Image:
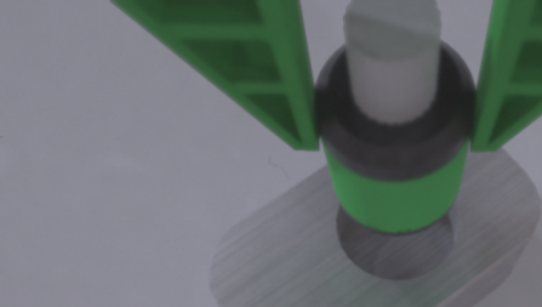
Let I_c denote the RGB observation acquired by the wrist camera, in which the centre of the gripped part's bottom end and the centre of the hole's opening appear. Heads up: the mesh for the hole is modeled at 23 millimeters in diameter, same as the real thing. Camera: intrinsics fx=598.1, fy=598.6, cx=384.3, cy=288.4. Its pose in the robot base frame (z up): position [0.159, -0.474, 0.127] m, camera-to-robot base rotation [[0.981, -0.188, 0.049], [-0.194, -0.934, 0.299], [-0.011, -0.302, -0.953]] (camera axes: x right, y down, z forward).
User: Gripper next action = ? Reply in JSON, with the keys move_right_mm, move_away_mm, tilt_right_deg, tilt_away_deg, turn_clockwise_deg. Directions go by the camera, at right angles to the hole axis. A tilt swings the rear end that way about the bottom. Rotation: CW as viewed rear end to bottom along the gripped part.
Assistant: {"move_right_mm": 0.2, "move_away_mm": -2.3, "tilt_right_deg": 1, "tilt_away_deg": 2, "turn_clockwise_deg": 0}

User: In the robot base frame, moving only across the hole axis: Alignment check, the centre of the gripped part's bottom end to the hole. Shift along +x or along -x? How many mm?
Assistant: -x, 0.3 mm

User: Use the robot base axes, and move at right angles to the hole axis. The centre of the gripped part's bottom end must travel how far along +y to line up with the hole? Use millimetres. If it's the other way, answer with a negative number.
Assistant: -2.3

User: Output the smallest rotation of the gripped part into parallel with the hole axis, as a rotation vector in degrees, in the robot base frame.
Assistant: [-1, 2, 0]

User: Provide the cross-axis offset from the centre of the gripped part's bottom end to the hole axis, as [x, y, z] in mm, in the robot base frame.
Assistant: [-0.3, -2.3, 0.0]

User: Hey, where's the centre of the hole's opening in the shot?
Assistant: [397, 222]

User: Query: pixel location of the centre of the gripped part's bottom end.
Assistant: [397, 182]

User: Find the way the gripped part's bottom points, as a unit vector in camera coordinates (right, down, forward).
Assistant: [0.03, 0.27, 0.96]

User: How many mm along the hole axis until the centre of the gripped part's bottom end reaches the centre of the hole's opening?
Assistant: 11.2 mm

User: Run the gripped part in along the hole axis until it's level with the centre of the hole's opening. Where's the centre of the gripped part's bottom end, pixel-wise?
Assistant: [396, 210]

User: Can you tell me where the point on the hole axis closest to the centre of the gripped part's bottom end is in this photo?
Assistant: [397, 194]

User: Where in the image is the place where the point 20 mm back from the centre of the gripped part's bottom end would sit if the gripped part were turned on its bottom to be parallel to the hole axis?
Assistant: [398, 114]
